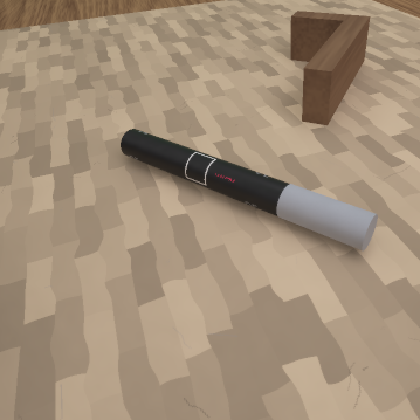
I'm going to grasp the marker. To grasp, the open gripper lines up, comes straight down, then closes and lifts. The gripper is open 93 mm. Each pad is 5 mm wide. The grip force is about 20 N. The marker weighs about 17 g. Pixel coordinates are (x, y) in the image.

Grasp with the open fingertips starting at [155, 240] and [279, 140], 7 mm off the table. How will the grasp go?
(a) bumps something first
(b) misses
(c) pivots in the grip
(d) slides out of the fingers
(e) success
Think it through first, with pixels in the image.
Way in: clear.
The fingers overlap it by 9 mm from their tips.
Width at the pads: 15 mm
Once gripped, the pads press on it head-on.
Weight: about 17 g
Center of mass: [233, 180], 2 mm horizontally from the middle of where it's gripped
The pads can hold that.
Answer: e
